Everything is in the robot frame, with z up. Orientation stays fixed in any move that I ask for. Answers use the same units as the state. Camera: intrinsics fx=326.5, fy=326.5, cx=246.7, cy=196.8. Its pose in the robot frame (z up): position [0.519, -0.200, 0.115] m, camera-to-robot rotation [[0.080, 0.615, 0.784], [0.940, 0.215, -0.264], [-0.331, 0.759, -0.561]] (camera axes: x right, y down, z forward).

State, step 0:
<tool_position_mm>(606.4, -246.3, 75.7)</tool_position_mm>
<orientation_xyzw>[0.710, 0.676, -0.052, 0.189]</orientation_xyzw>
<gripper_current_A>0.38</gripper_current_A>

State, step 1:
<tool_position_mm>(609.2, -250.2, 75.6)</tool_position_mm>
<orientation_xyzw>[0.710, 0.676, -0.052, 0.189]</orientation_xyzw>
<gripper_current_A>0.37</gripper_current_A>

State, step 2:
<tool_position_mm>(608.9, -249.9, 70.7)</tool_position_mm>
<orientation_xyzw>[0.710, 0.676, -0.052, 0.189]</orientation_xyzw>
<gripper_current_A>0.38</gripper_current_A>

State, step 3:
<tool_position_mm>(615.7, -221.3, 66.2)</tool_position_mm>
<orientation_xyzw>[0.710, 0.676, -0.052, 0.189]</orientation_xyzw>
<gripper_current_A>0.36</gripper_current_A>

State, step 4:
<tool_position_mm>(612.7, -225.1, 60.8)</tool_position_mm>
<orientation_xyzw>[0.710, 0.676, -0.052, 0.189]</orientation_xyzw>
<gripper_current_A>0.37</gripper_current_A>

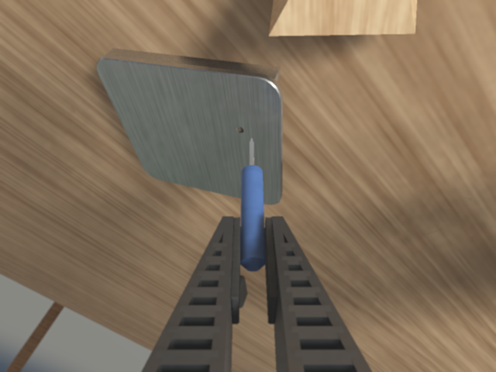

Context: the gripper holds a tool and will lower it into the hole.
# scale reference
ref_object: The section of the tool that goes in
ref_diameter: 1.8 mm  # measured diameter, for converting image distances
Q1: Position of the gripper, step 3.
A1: (615.7, -221.3, 66.2)
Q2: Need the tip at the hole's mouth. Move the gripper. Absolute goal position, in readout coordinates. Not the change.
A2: (615.3, -232.9, 54.2)
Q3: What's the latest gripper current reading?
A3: 0.37 A
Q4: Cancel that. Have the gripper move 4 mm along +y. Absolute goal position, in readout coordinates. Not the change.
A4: (612.7, -221.1, 60.8)
